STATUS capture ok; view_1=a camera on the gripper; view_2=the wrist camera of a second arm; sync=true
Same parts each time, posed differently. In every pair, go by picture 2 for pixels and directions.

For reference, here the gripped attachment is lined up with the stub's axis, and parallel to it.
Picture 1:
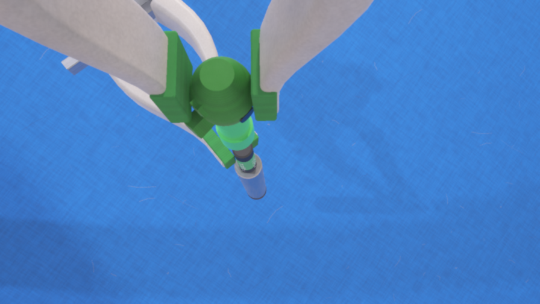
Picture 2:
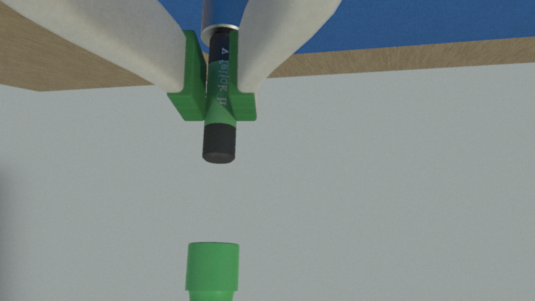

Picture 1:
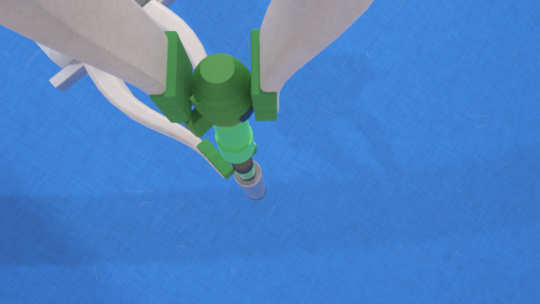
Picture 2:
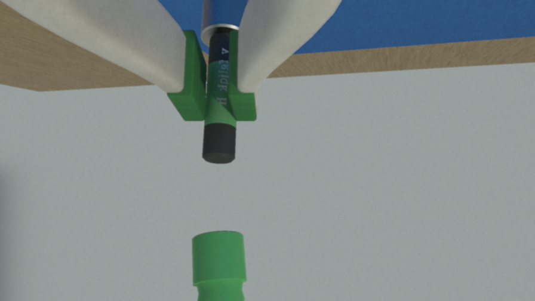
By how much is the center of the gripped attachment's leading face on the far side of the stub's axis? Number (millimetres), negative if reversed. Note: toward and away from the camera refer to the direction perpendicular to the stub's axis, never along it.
-1.4

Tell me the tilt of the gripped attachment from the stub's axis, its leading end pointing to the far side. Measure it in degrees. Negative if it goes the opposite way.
8

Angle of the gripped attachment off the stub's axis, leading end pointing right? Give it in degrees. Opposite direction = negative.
-6
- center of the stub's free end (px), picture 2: (218, 160)
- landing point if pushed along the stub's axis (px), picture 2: (221, 159)
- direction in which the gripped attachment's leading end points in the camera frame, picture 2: [-0.10, -0.90, 0.42]
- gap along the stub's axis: 23.8 mm

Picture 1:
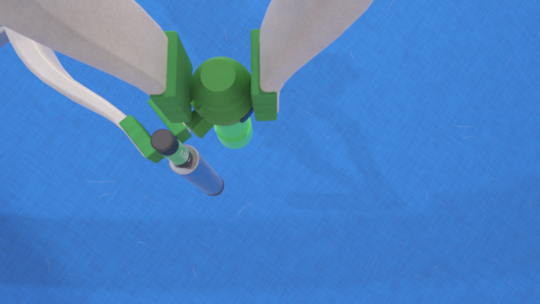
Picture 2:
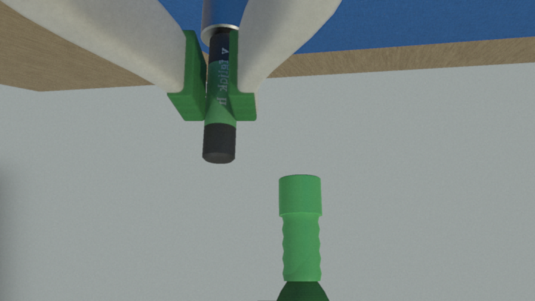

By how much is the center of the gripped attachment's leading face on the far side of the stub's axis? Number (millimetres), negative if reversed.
17.5

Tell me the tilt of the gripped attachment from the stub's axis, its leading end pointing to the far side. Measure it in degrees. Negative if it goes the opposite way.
-1

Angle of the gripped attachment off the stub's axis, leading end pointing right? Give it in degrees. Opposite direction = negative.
-1
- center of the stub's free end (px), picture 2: (218, 160)
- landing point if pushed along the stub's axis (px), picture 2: (299, 175)
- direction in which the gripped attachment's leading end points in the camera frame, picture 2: [0.00, -0.96, 0.29]
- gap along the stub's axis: 1.3 mm
